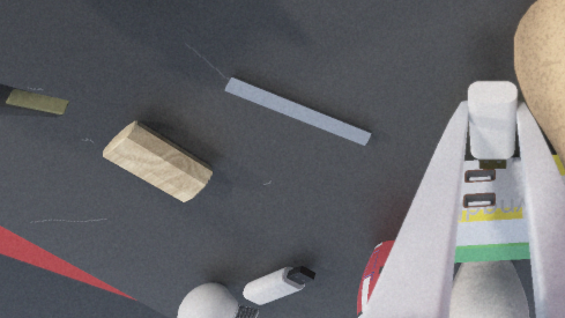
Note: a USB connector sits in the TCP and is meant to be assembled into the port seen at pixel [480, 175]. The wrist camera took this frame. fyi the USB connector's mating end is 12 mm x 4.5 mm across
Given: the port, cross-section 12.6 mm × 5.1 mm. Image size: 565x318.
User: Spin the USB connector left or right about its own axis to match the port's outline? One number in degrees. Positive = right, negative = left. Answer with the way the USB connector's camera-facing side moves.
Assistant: 0
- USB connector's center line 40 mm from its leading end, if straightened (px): (480, 99)
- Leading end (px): (492, 164)
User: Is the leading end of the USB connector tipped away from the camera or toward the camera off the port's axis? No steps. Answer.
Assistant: Away
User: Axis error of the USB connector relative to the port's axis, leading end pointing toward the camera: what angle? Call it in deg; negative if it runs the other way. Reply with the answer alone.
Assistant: -8
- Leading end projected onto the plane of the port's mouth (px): (494, 176)
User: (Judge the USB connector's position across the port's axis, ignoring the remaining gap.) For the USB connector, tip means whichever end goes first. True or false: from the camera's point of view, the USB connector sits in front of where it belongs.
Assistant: True
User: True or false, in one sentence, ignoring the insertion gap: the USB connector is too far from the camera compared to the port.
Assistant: False, it is not too far from the camera.
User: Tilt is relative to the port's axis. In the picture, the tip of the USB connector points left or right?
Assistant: left
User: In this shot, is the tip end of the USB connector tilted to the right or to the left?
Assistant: It's tilted to the left.
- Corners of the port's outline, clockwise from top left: (466, 171), (493, 169), (493, 179), (465, 181)
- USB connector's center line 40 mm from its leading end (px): (492, 108)
